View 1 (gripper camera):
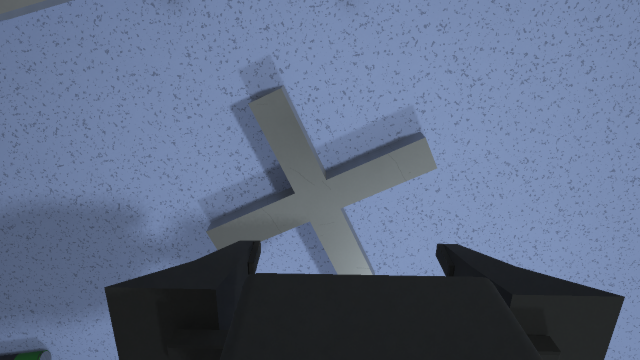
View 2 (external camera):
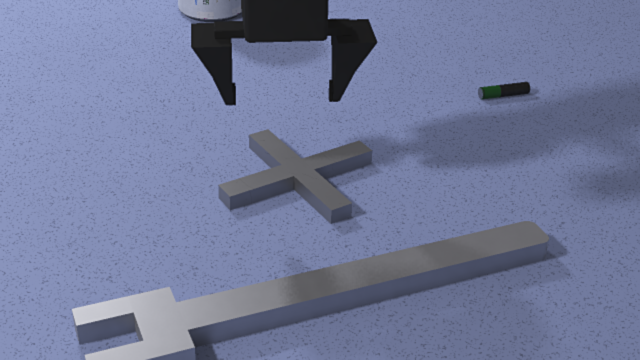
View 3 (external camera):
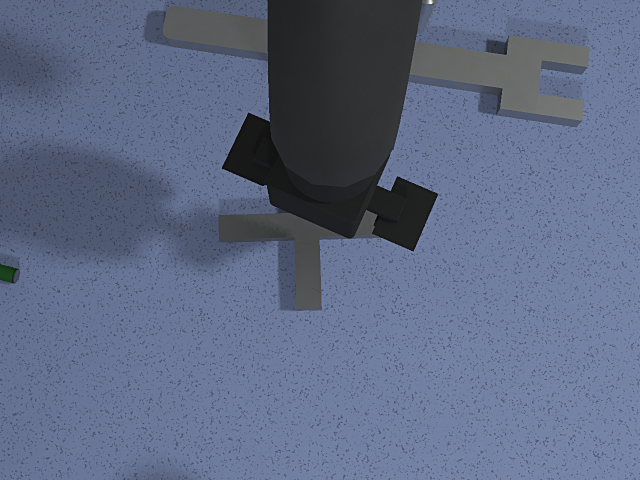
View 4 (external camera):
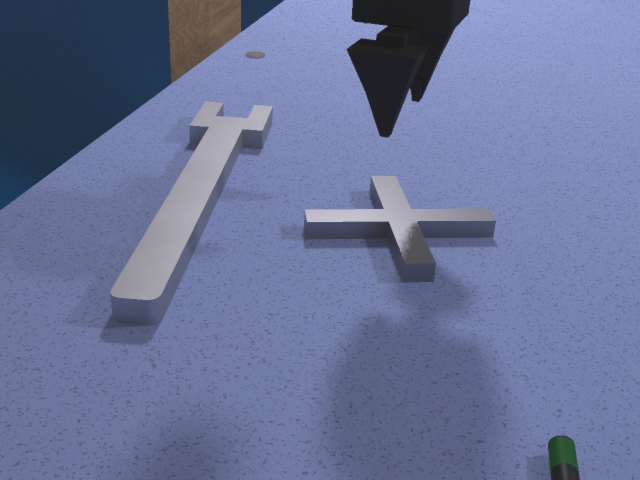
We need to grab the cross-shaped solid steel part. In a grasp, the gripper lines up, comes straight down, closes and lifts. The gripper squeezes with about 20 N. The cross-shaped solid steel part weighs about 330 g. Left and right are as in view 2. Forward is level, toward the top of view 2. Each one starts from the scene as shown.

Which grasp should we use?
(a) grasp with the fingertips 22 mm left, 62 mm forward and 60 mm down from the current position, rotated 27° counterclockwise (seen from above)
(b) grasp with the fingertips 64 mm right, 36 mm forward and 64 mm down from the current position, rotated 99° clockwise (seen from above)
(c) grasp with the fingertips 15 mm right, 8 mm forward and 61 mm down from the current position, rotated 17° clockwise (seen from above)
(c)

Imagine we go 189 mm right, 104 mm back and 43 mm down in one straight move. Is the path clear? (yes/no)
yes

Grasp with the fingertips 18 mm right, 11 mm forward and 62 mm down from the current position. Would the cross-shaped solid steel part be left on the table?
No.

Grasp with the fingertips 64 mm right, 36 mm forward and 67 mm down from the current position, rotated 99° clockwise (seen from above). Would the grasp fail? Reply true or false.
true

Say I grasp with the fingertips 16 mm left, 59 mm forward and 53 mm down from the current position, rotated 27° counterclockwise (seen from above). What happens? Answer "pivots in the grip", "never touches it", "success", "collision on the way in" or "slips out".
never touches it

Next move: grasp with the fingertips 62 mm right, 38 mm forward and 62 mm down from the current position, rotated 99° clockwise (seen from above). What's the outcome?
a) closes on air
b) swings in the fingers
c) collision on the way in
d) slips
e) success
d
